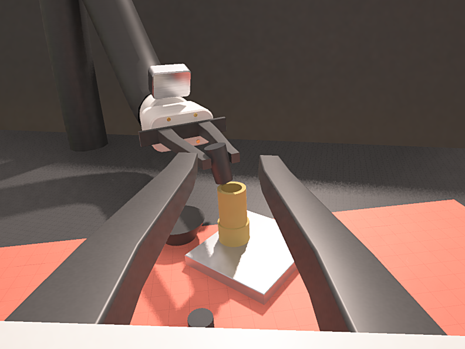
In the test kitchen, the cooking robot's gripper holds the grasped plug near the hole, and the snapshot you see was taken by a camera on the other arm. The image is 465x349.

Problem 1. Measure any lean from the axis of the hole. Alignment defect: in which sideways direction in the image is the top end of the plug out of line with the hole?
Left
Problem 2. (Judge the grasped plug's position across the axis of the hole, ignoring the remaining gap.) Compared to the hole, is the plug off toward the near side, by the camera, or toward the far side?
Toward the far side, 6 mm.
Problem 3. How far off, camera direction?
6 mm too far from the camera.
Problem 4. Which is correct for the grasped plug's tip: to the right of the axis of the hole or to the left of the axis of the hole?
Left
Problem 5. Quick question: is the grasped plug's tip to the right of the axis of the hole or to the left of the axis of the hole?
Left
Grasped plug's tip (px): (224, 180)
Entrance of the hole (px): (231, 187)
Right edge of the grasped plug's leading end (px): (232, 178)
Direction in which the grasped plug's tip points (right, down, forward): [0.24, 0.92, 0.30]
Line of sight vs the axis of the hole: 63.8°
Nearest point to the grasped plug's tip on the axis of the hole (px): (231, 183)
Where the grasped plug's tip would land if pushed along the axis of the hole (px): (224, 185)
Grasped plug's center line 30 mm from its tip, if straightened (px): (222, 152)
